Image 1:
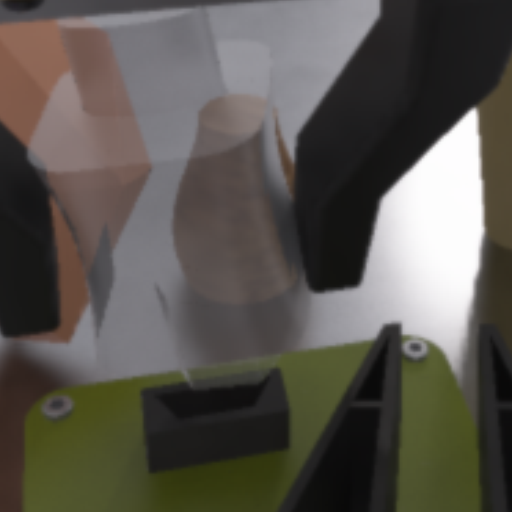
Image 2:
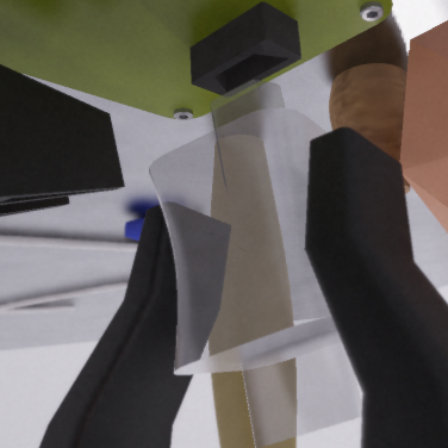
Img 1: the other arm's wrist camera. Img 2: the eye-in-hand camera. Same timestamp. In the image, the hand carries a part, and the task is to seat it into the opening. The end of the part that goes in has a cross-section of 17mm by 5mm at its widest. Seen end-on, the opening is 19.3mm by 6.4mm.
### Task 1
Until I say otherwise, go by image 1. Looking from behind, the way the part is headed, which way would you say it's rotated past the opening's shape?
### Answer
Clockwise.

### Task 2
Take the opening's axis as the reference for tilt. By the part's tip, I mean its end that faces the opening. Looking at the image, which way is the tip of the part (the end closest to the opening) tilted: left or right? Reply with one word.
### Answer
right

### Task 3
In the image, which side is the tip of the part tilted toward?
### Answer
Right

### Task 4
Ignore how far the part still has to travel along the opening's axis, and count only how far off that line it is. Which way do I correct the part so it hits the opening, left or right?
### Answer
left
